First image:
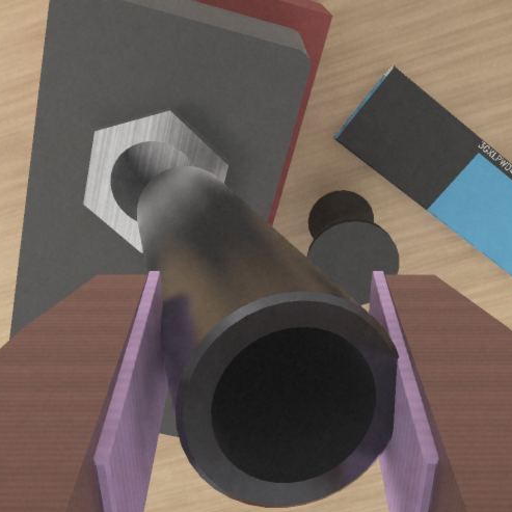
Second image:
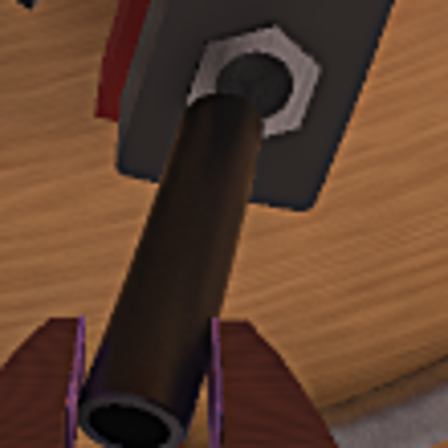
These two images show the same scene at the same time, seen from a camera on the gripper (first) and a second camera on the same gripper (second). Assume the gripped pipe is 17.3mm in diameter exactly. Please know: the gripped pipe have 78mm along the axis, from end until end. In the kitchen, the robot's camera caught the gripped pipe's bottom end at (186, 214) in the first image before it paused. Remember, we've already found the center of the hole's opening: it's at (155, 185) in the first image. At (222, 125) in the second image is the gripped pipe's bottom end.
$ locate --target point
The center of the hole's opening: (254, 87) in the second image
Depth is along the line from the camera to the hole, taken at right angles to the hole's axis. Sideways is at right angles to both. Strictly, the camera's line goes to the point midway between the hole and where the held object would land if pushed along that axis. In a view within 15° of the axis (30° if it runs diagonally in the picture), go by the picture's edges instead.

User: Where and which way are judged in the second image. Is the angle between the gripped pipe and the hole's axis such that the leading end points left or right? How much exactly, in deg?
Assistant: Right, 14°
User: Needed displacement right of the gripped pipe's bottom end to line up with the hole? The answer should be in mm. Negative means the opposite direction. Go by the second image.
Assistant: 8
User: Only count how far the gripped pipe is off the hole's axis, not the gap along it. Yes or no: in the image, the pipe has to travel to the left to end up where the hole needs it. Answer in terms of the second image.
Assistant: No
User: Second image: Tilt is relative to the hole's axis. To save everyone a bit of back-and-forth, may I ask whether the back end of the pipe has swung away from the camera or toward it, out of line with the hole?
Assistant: Away
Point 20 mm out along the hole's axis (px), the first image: (138, 220)
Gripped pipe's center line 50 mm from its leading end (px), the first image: (232, 295)
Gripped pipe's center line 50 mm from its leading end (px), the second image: (171, 298)
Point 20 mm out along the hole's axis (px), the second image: (262, 129)
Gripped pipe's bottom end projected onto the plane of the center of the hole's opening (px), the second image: (218, 88)
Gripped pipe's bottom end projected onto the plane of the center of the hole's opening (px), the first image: (195, 184)
